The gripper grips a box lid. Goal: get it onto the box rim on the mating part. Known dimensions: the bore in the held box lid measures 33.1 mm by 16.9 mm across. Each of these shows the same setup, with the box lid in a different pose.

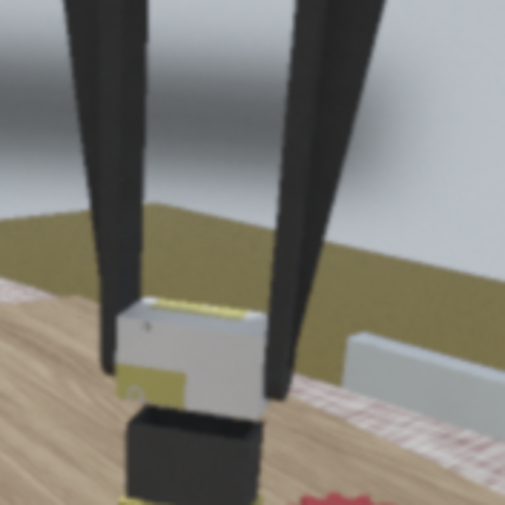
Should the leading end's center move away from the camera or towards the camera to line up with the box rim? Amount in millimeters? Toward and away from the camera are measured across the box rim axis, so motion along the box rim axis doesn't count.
0.0 mm
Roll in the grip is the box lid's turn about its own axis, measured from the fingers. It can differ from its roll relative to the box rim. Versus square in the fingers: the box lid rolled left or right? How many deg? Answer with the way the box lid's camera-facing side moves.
0 deg
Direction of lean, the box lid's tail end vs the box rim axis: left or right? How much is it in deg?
0 deg
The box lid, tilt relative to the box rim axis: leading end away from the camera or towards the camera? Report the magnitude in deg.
0 deg
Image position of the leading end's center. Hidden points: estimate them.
(197, 397)
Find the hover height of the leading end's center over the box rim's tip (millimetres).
6.6 mm

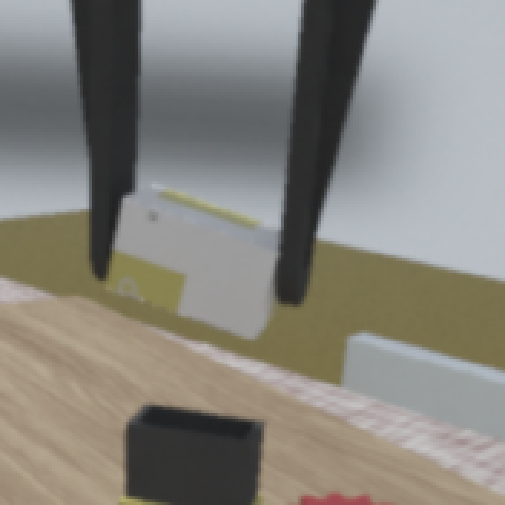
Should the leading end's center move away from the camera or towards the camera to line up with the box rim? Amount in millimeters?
away, 5.9 mm
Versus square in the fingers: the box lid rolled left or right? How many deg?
0 deg
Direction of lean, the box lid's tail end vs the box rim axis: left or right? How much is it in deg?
right, 11 deg
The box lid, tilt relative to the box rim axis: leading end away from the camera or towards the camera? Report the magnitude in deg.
away, 5 deg
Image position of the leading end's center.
(192, 302)
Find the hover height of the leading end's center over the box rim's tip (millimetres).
31.7 mm

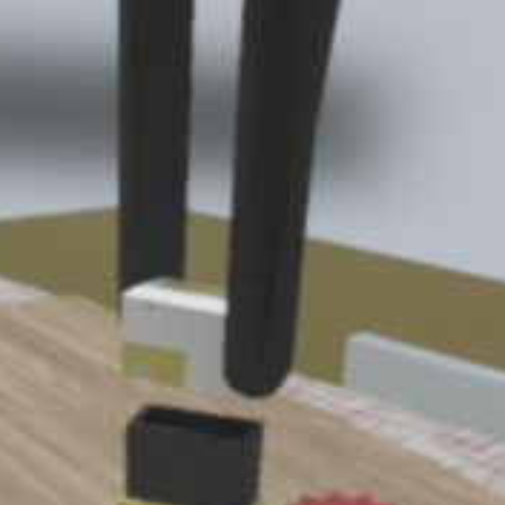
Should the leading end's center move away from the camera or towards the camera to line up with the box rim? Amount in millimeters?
towards, 2.3 mm
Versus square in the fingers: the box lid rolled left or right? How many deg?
right, 29 deg
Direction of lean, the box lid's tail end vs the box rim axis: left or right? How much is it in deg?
0 deg
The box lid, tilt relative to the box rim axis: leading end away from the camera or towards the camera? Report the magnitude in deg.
away, 1 deg
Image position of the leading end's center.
(203, 378)
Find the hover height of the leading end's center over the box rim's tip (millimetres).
10.8 mm

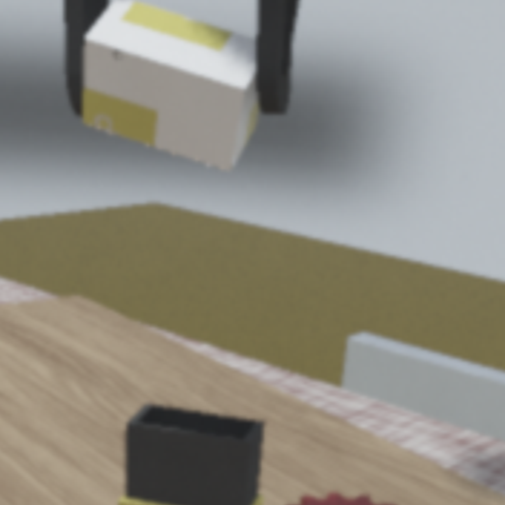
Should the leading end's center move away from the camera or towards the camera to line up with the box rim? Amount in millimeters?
towards, 14.9 mm
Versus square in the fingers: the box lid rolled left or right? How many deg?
left, 6 deg
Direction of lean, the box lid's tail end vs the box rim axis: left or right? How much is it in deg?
right, 4 deg
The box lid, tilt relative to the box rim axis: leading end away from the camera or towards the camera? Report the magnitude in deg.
away, 27 deg
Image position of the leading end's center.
(170, 125)
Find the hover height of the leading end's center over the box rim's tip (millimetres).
67.9 mm

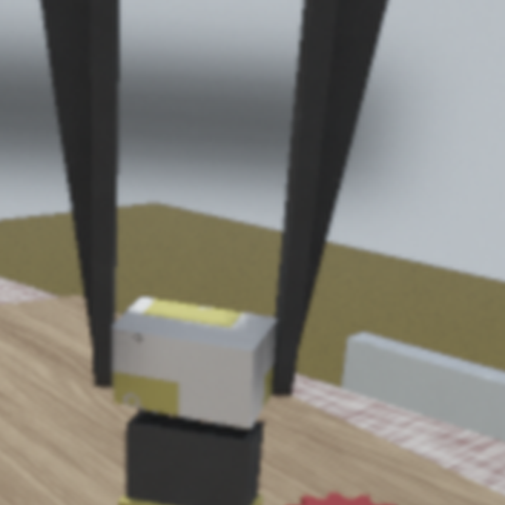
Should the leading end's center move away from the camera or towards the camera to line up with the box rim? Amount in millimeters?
towards, 3.2 mm
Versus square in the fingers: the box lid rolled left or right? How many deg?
left, 21 deg
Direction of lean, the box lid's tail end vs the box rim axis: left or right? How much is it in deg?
left, 3 deg
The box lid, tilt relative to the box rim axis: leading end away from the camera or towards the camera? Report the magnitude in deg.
away, 8 deg
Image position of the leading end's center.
(194, 399)
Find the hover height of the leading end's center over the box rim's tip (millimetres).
4.9 mm
